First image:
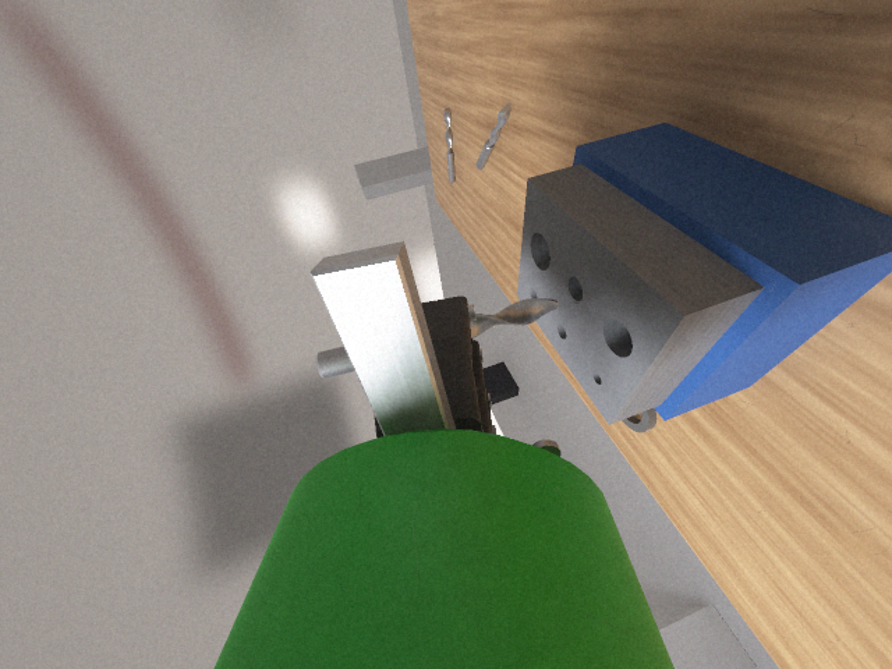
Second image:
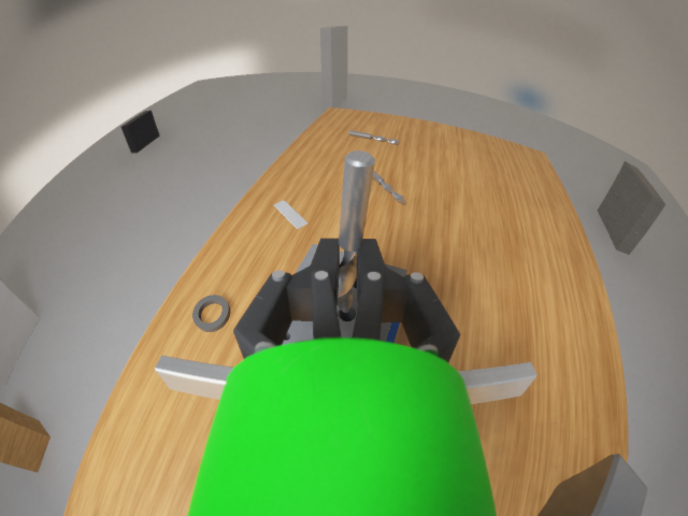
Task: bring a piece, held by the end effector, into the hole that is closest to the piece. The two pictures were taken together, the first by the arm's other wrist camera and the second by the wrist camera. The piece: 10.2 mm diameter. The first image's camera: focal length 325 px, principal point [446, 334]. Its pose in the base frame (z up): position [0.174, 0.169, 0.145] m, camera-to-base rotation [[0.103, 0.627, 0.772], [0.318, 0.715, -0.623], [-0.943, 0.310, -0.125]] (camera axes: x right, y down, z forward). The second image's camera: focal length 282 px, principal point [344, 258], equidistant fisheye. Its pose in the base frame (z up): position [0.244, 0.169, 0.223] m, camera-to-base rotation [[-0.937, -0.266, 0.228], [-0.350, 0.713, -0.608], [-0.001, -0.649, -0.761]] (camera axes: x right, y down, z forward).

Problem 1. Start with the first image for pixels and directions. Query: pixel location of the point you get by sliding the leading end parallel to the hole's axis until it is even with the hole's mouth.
[576, 297]
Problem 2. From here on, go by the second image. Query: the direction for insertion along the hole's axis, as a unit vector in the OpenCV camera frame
[0.00, 0.65, 0.76]
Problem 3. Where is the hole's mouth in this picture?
[347, 313]
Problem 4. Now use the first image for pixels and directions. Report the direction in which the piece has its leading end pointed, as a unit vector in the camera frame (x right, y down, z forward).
[0.96, -0.25, 0.16]
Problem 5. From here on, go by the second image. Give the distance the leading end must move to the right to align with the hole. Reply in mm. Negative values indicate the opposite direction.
+3
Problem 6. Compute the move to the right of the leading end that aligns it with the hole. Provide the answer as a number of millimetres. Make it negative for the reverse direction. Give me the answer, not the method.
+3
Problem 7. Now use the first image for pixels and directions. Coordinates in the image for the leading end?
[552, 305]
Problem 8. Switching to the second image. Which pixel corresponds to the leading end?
[342, 306]
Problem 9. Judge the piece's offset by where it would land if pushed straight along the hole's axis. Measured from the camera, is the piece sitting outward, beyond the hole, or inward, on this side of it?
Inward
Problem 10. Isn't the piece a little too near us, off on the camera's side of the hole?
Yes
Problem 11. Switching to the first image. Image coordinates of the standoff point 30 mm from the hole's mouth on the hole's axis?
[507, 311]
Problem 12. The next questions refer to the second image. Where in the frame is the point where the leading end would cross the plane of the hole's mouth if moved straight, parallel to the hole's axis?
[342, 315]
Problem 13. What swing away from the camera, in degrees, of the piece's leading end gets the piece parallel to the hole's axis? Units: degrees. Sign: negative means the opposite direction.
0
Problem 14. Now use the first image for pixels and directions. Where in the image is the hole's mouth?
[573, 289]
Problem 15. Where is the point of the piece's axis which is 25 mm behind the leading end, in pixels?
[495, 320]
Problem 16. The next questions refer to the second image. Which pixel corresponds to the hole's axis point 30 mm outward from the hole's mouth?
[348, 285]
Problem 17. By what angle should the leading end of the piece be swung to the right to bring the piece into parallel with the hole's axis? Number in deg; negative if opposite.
+4
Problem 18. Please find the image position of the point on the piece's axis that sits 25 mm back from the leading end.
[345, 280]
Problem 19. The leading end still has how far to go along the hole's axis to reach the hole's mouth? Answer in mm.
11 mm
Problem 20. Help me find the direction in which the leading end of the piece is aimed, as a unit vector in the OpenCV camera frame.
[-0.07, 0.65, 0.76]
